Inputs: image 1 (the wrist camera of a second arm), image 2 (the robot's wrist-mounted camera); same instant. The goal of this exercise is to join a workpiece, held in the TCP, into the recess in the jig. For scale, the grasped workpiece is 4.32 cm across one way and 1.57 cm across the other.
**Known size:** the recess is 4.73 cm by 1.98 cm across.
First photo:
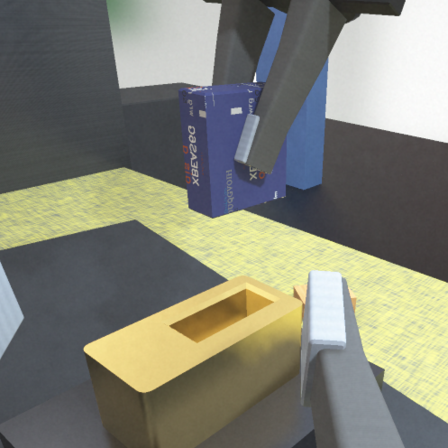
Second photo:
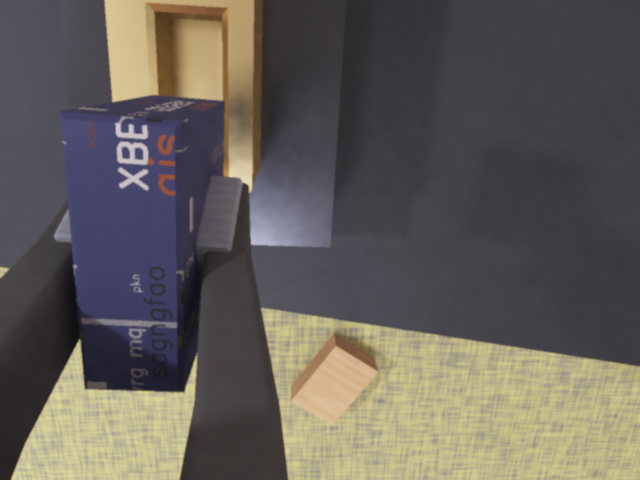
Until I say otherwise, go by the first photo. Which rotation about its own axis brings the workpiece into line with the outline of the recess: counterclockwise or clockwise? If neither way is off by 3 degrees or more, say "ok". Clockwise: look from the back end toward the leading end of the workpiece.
ok
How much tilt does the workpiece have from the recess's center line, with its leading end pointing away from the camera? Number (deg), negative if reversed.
-1
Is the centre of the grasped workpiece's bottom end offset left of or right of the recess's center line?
right
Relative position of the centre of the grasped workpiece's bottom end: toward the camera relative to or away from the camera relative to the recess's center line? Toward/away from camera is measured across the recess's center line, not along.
away
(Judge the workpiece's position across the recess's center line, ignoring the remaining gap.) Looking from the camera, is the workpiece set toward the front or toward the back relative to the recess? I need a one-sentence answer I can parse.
It is set toward the back.
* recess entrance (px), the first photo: (223, 309)
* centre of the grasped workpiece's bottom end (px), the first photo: (239, 203)
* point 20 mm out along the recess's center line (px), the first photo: (221, 270)
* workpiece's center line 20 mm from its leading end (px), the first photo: (237, 157)
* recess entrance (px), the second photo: (189, 97)
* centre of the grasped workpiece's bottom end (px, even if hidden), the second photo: (190, 192)
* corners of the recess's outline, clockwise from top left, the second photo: (152, 10), (221, 14), (222, 174), (160, 171)
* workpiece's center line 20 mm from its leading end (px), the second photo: (170, 216)
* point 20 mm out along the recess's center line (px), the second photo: (174, 99)
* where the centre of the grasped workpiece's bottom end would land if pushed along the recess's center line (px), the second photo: (217, 161)
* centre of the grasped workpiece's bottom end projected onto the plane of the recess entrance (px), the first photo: (242, 288)
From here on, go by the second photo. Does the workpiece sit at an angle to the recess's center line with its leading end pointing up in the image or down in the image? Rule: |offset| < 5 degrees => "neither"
neither
